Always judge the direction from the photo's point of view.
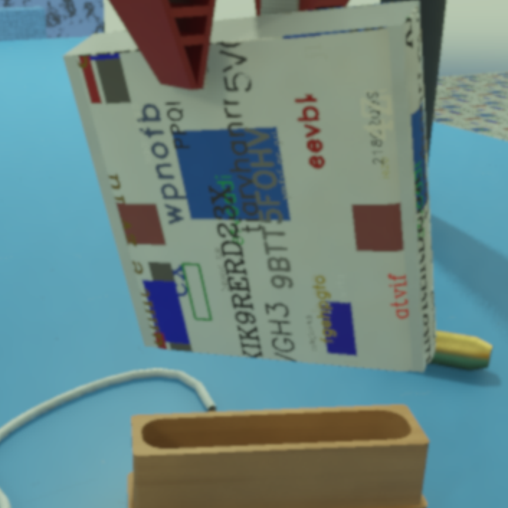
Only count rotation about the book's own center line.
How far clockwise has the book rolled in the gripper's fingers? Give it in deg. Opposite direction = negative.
-27
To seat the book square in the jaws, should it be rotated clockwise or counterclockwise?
clockwise
